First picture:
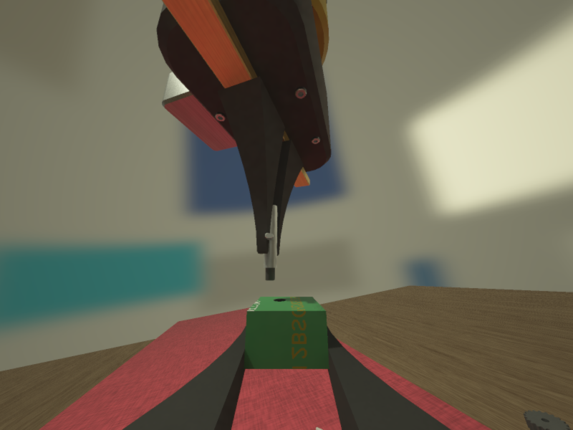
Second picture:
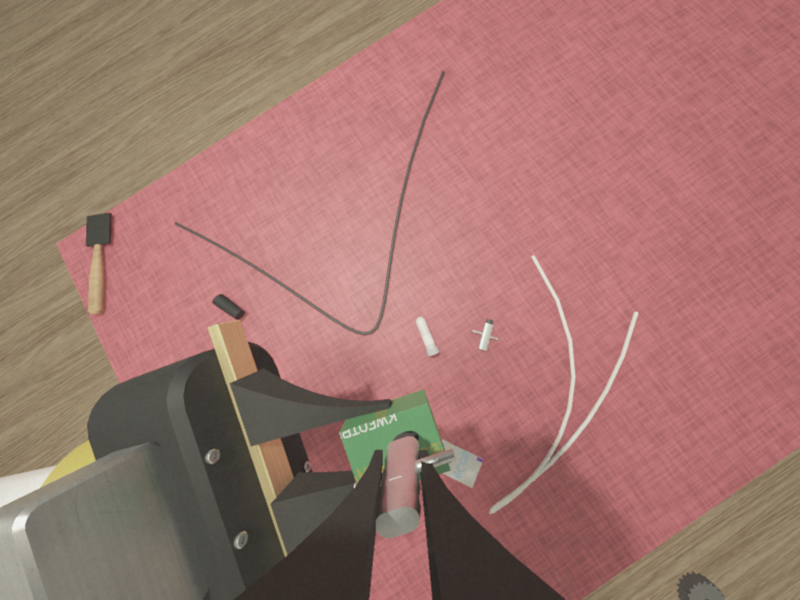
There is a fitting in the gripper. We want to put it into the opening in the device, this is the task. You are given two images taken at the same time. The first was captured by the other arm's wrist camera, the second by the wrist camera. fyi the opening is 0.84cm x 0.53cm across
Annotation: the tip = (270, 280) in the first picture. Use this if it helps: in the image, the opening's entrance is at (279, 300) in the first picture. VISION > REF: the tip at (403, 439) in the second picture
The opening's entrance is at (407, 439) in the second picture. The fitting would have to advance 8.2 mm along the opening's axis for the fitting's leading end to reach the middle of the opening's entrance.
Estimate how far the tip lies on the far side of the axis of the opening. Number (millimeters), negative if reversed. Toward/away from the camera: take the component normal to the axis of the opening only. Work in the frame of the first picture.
0.3
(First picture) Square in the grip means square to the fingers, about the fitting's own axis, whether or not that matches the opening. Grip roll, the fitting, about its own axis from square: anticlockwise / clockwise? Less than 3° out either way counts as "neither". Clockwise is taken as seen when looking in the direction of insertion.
anticlockwise
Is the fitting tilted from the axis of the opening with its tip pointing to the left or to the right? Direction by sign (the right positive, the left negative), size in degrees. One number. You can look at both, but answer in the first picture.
0.1
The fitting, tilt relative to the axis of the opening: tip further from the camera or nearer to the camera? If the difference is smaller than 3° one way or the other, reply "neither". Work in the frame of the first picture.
neither
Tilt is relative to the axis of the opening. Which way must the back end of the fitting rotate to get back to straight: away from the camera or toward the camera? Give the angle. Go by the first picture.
Away from the camera, 1.7°
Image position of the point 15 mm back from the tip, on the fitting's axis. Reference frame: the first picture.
(270, 245)
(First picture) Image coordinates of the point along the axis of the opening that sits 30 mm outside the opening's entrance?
(280, 231)
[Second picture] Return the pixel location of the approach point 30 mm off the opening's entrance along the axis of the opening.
(407, 501)
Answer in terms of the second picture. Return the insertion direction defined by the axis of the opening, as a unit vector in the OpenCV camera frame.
[0.02, 0.00, 1.00]
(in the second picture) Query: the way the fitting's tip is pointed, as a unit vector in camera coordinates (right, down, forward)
[0.05, -0.01, 1.00]
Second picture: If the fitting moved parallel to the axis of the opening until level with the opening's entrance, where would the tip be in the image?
(403, 427)
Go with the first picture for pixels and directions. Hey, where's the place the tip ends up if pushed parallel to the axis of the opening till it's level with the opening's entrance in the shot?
(269, 299)
